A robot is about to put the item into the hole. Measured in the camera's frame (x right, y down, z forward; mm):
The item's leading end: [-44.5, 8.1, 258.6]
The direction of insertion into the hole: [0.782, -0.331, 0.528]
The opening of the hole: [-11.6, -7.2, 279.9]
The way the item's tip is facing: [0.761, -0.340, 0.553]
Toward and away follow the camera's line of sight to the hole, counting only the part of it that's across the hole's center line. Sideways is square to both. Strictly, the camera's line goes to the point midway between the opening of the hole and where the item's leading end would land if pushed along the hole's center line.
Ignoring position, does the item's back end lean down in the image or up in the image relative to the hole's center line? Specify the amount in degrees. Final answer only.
0.8° down
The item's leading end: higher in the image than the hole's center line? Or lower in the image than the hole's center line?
Lower
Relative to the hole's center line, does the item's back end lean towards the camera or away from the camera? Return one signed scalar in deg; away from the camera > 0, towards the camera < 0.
-1.7
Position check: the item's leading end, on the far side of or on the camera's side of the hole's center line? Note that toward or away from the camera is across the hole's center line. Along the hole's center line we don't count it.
Far side
